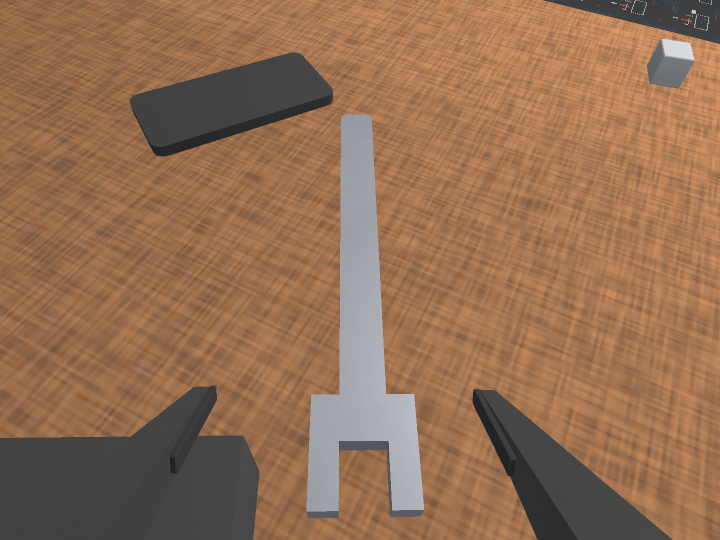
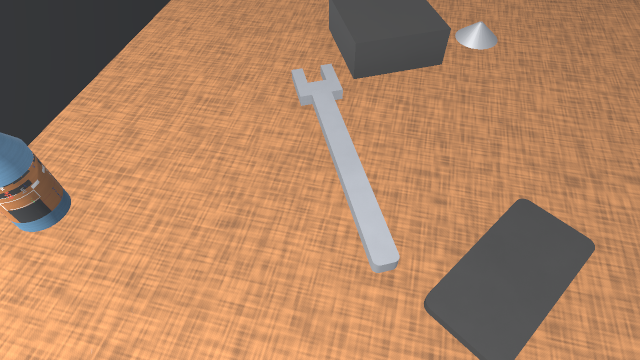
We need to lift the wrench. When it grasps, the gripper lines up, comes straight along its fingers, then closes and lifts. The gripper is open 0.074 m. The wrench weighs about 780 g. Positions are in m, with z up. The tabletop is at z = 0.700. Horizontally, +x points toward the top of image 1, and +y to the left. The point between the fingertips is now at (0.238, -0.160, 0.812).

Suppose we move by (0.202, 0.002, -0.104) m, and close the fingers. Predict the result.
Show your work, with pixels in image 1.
Open fingertips: (293, 178) and (400, 180)
Their height above the table: 0.009 m
Way in: clear.
The fingers overlap it by 0.011 m from their tips.
Width at the pads: 0.023 m
Once gripped, the pads press on it about 5° from head-on.
Weight: about 780 g
Center of mass: (359, 282)
That's more twist than the pads can resist.
Answer: It swings in the fingers, since they grip too far from its center of mass.

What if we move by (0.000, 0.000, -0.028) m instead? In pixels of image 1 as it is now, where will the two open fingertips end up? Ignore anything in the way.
(233, 426) and (455, 428)

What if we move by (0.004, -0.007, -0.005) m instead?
(246, 386) and (490, 388)

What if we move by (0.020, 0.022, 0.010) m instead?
(145, 312) and (396, 316)

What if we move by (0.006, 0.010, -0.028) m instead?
(207, 409) and (425, 412)

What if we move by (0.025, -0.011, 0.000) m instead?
(264, 320) and (496, 323)
